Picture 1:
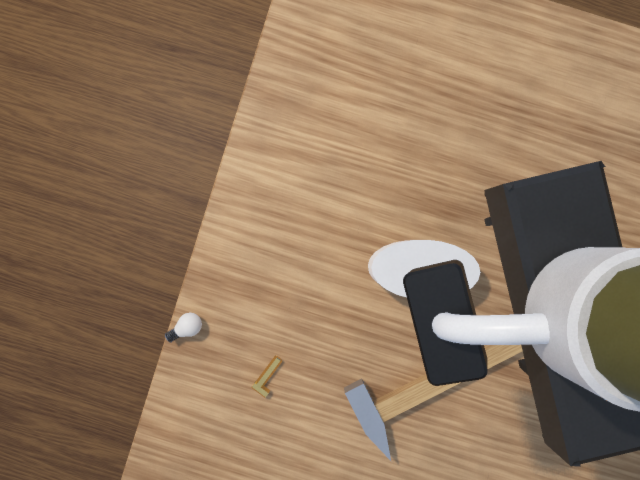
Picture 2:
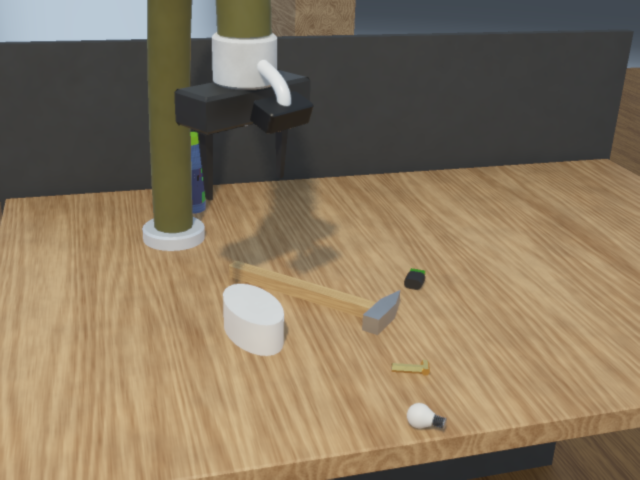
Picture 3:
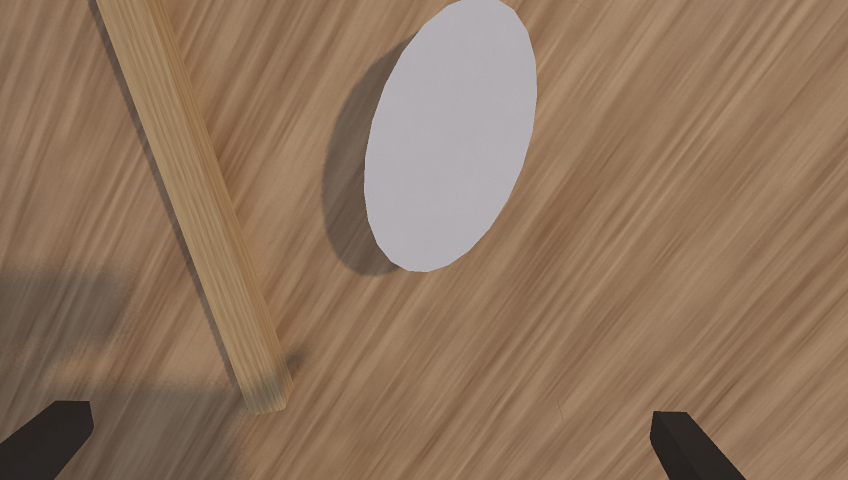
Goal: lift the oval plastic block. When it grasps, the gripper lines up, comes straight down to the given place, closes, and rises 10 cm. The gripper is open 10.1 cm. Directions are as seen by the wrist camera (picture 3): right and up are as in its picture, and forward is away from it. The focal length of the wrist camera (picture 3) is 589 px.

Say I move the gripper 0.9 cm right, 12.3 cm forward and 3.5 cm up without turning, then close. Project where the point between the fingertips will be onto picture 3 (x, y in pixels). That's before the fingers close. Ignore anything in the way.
[423, 233]

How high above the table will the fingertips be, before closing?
4.3 cm

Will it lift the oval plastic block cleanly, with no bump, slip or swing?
No

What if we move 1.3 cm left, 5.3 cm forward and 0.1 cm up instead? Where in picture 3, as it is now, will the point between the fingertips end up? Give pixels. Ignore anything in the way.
[340, 356]

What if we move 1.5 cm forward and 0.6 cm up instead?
[377, 365]

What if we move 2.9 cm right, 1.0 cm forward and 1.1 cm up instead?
[520, 349]

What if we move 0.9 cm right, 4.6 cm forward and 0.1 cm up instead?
[419, 363]

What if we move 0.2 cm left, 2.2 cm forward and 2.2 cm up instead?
[369, 288]

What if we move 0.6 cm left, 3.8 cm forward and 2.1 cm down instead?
[362, 460]

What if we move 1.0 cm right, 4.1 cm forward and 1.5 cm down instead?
[426, 429]

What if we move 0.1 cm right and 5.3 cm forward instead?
[393, 359]
